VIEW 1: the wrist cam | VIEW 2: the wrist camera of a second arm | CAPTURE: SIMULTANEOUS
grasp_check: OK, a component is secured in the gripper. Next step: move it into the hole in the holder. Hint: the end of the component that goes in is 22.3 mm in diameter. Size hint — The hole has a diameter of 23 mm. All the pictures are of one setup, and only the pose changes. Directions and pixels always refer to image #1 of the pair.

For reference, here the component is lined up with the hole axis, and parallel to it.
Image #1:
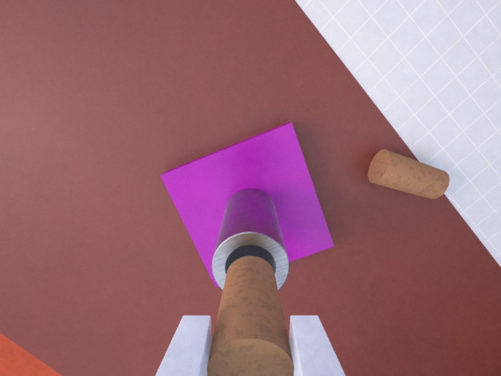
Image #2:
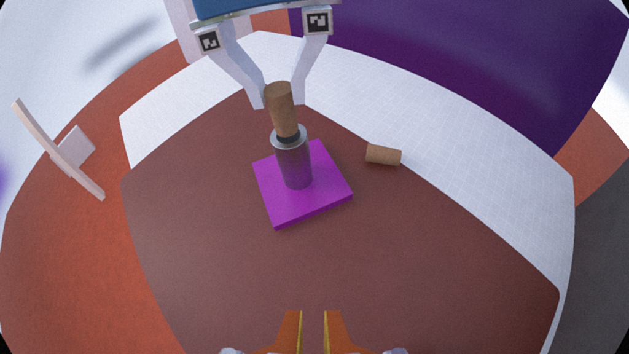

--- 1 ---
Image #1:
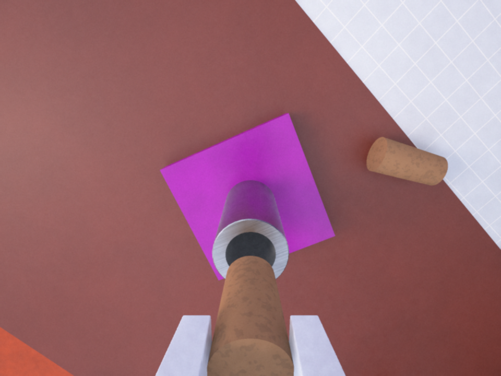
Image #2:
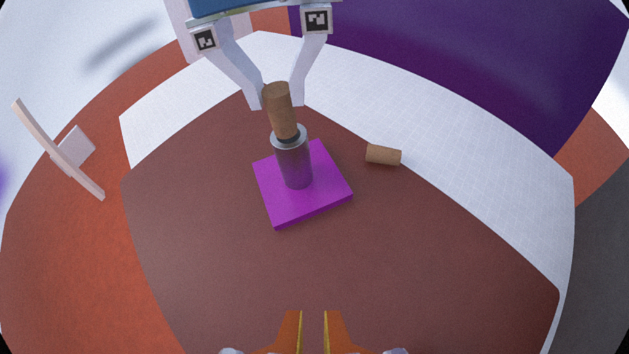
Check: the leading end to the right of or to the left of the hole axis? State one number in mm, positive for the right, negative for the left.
0
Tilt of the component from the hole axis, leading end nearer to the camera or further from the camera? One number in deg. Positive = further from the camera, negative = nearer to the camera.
0.0
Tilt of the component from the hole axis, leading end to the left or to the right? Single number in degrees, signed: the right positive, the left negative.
0.0
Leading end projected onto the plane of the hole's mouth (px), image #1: (250, 264)

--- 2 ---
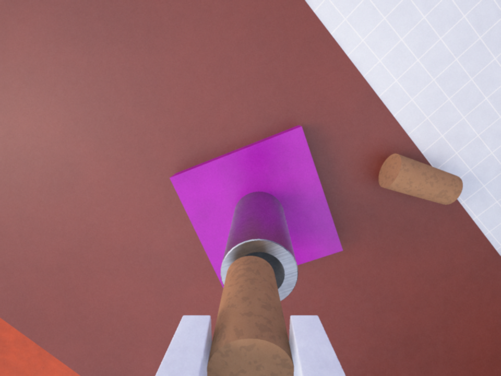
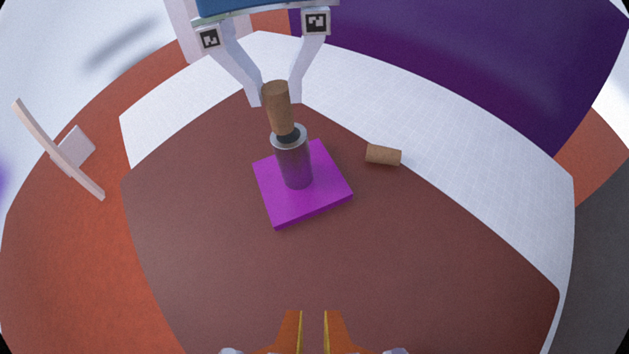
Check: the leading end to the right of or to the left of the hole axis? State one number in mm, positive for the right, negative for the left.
-4
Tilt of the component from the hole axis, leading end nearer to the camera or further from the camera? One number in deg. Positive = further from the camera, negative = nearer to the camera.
0.7
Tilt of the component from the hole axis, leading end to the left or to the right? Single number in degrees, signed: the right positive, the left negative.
-1.6
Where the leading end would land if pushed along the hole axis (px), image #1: (250, 268)

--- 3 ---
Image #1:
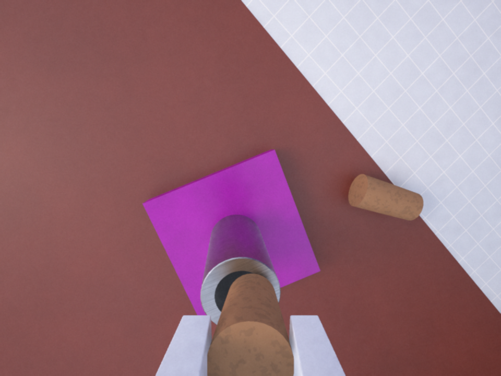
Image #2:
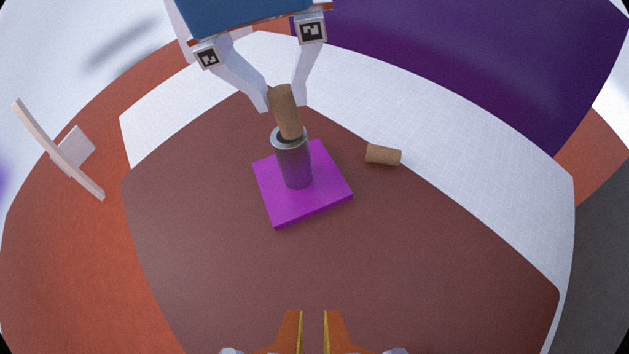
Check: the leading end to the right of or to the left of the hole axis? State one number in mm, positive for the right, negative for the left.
5
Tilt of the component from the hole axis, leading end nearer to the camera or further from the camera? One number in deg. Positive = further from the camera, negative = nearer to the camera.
9.7
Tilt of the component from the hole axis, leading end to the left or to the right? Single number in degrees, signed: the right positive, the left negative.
4.7
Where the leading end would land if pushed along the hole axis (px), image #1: (251, 294)
